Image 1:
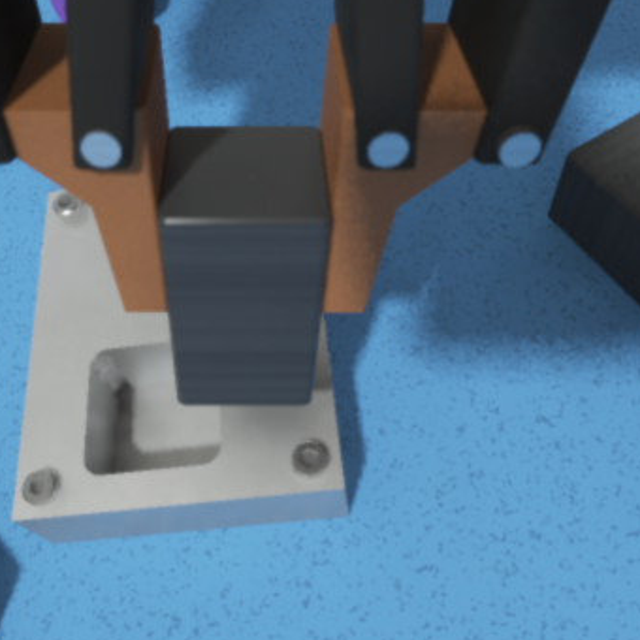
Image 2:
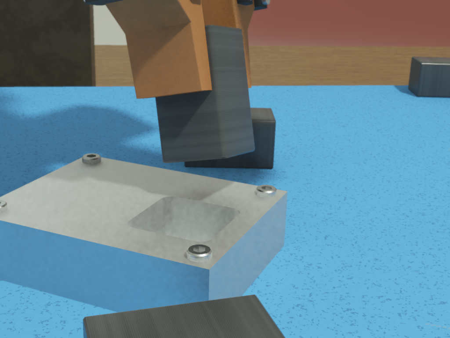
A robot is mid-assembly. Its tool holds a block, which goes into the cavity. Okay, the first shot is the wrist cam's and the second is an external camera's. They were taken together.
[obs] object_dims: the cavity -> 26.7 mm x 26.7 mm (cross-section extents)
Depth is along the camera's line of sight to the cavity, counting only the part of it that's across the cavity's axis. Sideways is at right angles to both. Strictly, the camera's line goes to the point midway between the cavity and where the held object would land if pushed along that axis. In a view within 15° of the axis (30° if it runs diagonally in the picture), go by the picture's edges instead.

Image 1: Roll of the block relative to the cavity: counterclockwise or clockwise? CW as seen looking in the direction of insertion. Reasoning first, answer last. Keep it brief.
Across its bottom, its midline runs from [183, 355] to [305, 355]
Matched to the cavity, that would run from [183, 356] to [305, 353]
So it's rolled about 2° clockwise
So: clockwise
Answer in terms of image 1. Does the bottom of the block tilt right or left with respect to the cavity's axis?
left
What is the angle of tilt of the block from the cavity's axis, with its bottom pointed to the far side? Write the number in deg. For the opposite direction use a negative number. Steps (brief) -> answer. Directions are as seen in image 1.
Bottom at [244, 355]
30 mm back along its center line: [244, 222]
If it were straight, that would be at [209, 261]
The difference has a component of 23.1 px to the far side
At about 5.61 px/mm, that's 23.1 / 5.61 = 4.1 mm
Its rear end leans asin(4.1 / 30) = 8° that way, so its bottom points to the near side
So: -8
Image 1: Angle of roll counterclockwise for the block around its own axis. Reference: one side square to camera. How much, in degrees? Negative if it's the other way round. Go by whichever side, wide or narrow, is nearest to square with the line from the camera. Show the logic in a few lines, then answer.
Across its bottom, its midline runs from [183, 355] to [305, 355]
Square to the camera, that would run from [183, 355] to [305, 355]
So it's rolled about 0°
So: 0
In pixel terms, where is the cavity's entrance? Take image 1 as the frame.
[152, 403]
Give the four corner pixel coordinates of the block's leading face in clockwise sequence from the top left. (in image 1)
[186, 311], [302, 311], [309, 404], [179, 404]
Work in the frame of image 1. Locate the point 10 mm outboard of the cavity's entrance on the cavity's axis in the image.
[137, 382]
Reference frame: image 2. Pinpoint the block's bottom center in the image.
[210, 157]
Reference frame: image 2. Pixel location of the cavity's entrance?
[184, 217]
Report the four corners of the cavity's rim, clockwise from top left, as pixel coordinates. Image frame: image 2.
[122, 225], [166, 194], [243, 210], [206, 243]
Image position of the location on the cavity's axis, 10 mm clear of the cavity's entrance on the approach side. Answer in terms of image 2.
[185, 186]
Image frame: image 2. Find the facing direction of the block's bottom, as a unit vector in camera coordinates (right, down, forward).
[0.11, 0.99, 0.08]
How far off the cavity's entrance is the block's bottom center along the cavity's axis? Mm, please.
12.6 mm
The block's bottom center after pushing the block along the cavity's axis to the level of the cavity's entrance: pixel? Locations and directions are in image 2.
[209, 194]
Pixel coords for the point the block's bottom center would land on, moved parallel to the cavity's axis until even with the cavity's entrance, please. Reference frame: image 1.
[255, 384]
